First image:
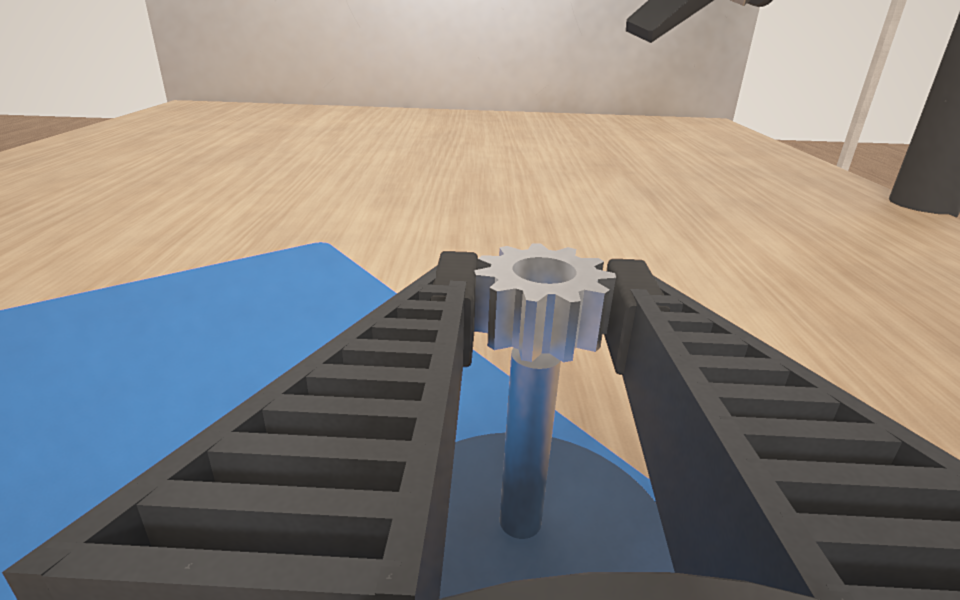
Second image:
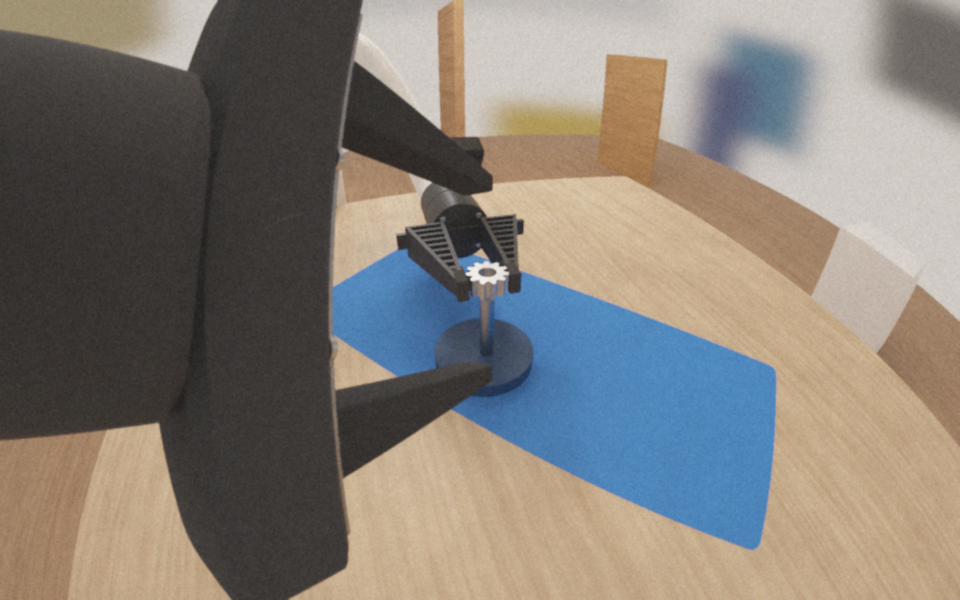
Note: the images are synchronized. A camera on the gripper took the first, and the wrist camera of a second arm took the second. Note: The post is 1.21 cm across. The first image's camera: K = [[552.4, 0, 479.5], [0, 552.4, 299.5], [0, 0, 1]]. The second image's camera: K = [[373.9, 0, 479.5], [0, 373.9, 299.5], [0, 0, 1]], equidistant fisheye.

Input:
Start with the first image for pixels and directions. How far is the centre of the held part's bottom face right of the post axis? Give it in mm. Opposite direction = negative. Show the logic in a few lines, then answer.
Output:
Leading end at (539, 325), post at (536, 354)
Gap along the axis ≈ 8.1 mm
Pushed straight on, it lands at (536, 354)
Its miss has a component of 0.0 px right
Scale that way ≈ 4.16 px/mm
Offset = 0.0 / 4.16 = 0.0 mm
So: 0.0
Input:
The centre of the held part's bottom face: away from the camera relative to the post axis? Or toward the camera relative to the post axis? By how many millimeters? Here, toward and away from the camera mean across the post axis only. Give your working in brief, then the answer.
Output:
The first image: leading end at (539, 325), post at (536, 354)
The second image: leading end at (487, 288), post at (487, 297)
Let g be the gap along the axis, d the offset away from the first image's camera, and s the offset to the right in the first image
s ≈ 0.0 mm
In the first image it looks 6.8 mm out along the axis: 0.84 g + 0.54 d = 6.8
In the second image it looks 6.6 mm out along the axis: 0.81 g - 0.57 d - 0.1 s = 6.6
Solving: g = 8.1 mm, d = 0.0 mm
So: 0.0 mm
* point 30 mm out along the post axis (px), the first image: (547, 238)
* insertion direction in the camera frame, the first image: [-0.03, 0.89, 0.46]
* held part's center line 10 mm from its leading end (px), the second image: (487, 277)
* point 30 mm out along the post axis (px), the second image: (487, 263)
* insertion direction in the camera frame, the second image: [0.00, 0.81, 0.59]
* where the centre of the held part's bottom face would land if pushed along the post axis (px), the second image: (487, 297)
